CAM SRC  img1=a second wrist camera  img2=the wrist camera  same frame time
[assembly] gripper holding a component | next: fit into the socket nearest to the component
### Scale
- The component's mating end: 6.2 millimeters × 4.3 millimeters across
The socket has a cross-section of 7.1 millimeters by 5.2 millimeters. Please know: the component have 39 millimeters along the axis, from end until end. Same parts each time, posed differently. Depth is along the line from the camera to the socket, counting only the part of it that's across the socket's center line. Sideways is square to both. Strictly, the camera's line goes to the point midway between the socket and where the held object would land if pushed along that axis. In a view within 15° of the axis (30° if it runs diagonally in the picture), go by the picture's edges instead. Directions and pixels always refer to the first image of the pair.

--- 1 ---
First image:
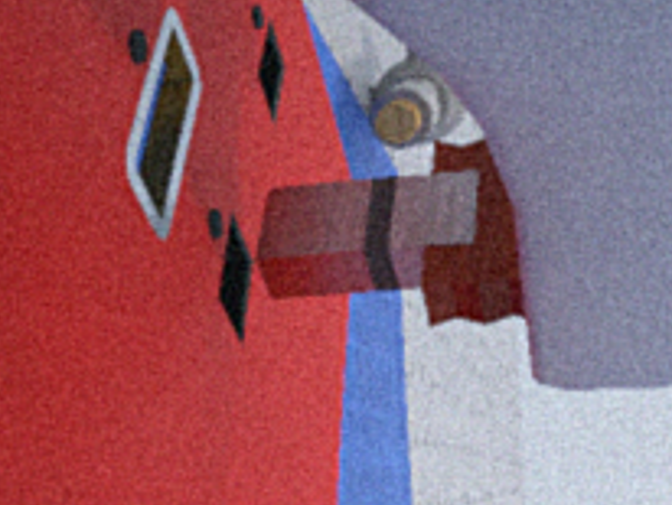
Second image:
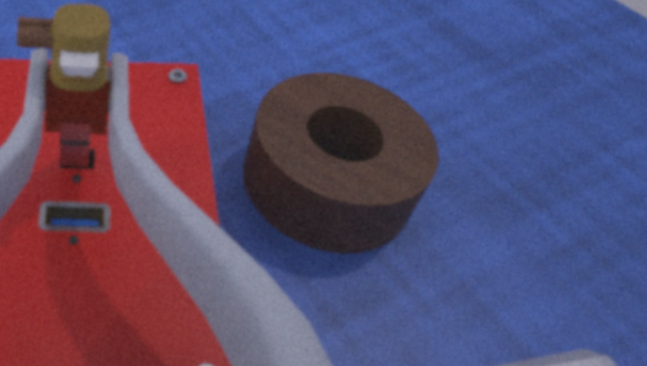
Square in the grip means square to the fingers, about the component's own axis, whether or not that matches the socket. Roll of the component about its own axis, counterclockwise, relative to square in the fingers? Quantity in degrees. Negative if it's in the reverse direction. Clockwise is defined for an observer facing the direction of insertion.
0.0
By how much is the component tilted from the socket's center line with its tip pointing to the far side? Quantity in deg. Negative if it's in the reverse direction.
1.4
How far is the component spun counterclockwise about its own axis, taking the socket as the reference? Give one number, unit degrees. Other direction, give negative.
0.0
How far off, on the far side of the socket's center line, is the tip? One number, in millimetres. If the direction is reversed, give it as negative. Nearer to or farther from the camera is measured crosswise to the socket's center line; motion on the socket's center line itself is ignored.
-1.2
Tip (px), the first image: [269, 244]

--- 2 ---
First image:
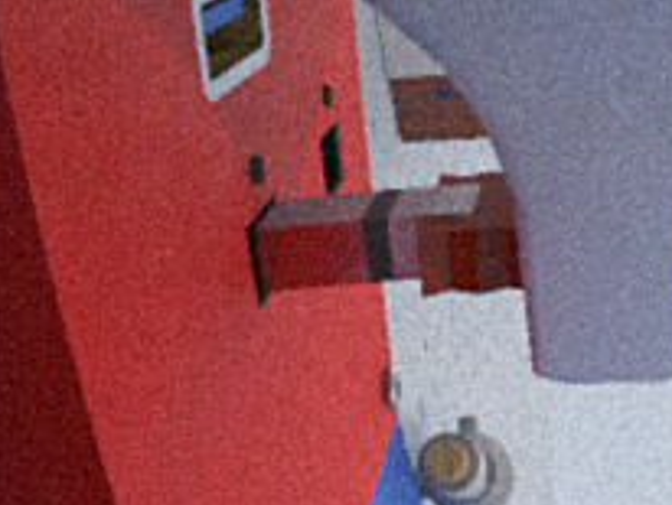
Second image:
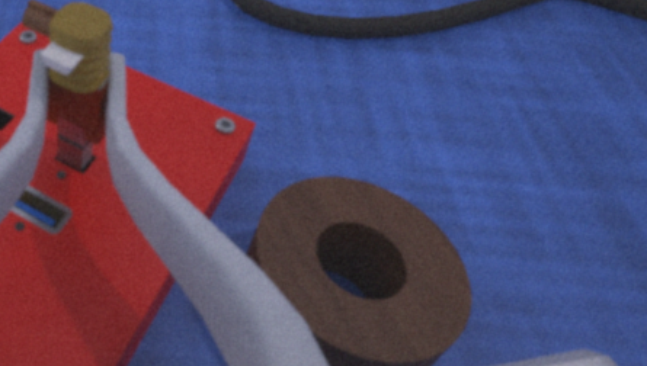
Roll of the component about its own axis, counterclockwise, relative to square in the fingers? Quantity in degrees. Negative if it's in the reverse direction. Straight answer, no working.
-29.5
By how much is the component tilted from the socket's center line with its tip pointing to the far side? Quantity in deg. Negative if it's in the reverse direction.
-0.1
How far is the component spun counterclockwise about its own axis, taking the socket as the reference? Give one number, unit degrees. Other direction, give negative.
0.0
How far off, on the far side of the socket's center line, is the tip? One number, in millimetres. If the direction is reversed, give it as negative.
0.0
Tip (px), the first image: [268, 245]

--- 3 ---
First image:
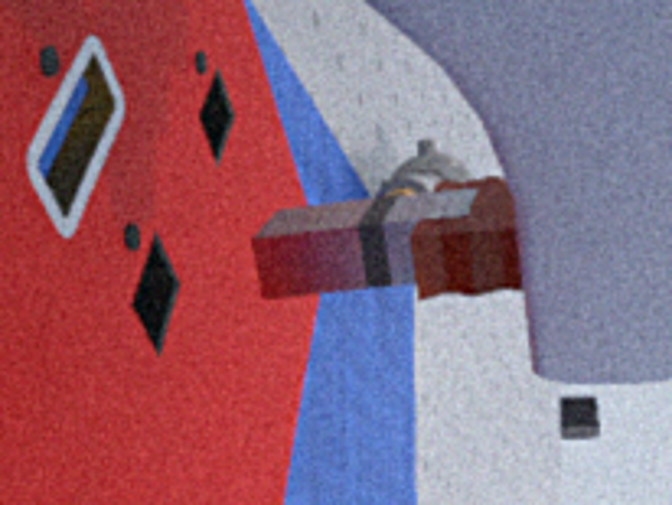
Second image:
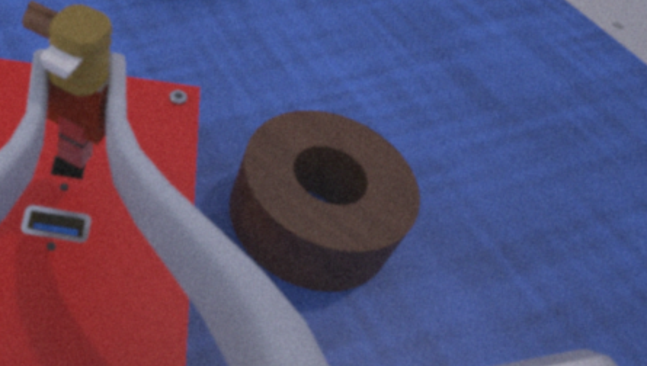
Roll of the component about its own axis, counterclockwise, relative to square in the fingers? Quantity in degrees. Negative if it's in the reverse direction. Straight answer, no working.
-30.8
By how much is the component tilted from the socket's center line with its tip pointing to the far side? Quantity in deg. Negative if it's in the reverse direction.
0.0
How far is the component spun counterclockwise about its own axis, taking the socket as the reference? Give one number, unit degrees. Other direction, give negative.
-23.7
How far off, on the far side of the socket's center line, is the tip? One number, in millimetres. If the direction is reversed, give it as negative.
-3.9
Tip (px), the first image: [268, 254]

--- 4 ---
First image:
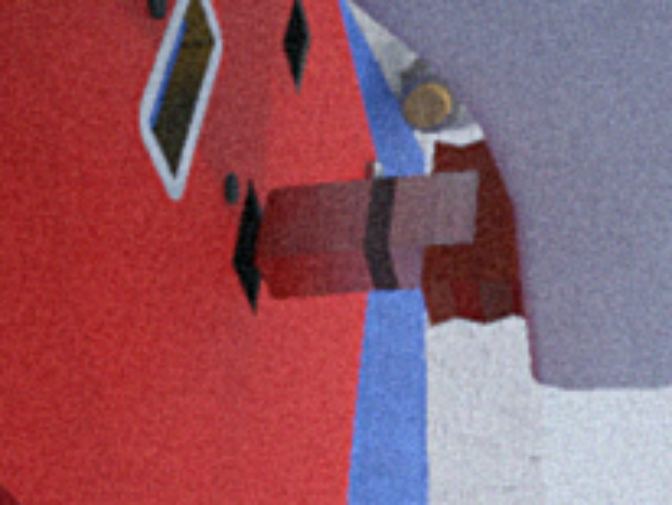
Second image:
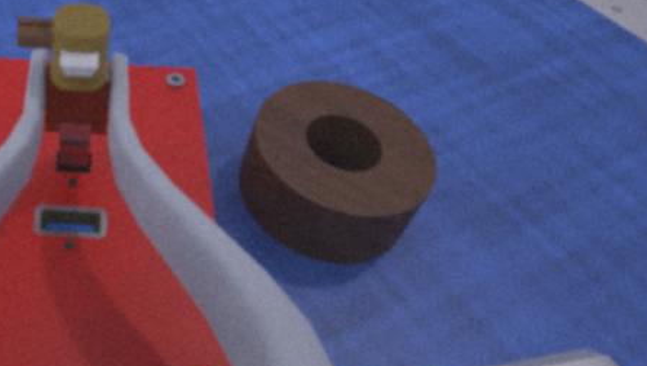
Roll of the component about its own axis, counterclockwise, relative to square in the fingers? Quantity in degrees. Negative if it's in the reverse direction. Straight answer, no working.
0.0
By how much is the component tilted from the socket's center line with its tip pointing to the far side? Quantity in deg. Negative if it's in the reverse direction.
0.0
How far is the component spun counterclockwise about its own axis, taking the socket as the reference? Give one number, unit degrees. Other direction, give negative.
0.0
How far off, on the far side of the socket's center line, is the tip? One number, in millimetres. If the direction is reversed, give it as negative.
0.0
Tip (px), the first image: [269, 244]
